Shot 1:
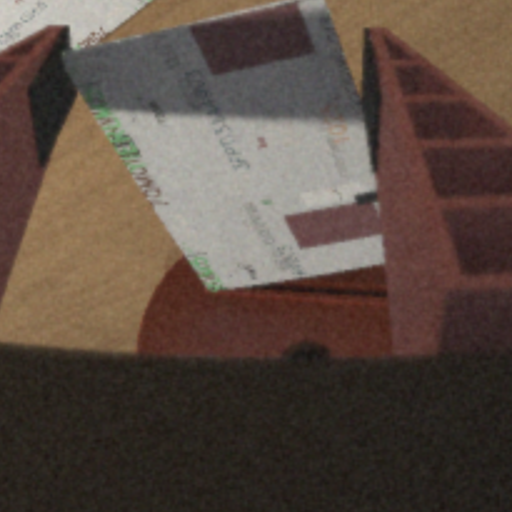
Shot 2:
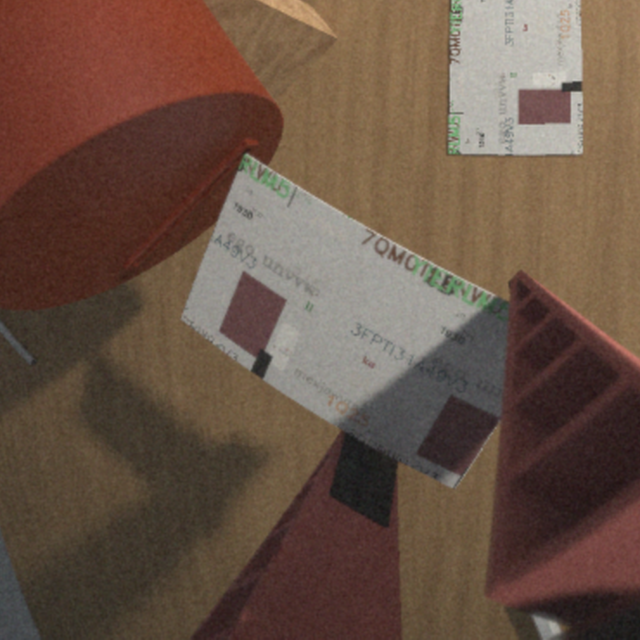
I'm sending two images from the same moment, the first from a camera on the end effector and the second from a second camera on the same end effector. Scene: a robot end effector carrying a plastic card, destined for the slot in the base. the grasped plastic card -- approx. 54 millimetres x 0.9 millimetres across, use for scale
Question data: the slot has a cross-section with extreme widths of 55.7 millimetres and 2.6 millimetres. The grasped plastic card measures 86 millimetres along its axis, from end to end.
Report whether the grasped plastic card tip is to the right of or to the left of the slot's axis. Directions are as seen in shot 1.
Left

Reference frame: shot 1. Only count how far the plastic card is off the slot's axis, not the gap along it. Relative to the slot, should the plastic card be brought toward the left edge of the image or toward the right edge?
It should be brought toward the right edge.

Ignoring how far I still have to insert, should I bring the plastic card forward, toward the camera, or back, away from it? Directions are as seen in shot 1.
I should bring it back.
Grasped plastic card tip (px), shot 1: (310, 275)
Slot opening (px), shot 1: (317, 289)
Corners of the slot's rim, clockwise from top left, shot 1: (213, 276), (420, 290), (420, 298), (212, 284)
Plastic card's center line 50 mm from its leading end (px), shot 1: (245, 150)
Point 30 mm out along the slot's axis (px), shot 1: (330, 224)
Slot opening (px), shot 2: (187, 211)
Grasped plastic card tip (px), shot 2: (210, 241)
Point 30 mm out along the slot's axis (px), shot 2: (249, 300)
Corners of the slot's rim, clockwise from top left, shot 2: (246, 148), (251, 149), (137, 265), (132, 266)
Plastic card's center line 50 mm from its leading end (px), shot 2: (369, 345)
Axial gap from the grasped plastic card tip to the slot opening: 11.7 mm
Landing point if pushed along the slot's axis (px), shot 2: (186, 206)
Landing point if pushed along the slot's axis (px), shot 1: (305, 298)
